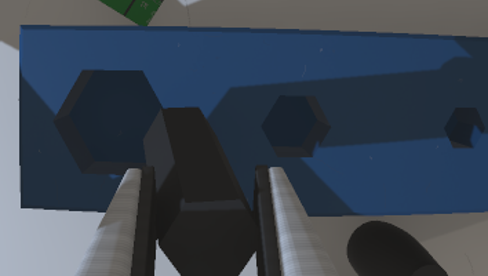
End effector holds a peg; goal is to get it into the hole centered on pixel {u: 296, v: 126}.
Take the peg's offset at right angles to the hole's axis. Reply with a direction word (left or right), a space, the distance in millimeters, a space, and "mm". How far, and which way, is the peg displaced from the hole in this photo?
left 27.7 mm
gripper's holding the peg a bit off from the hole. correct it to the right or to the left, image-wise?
to the right
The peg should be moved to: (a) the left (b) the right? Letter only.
b
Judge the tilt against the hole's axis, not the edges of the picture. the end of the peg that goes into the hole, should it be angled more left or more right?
right
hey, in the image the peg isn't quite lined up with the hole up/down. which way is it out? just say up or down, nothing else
down
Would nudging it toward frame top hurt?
No
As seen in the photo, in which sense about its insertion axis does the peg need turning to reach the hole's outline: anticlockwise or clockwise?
clockwise
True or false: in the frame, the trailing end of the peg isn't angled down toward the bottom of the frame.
False
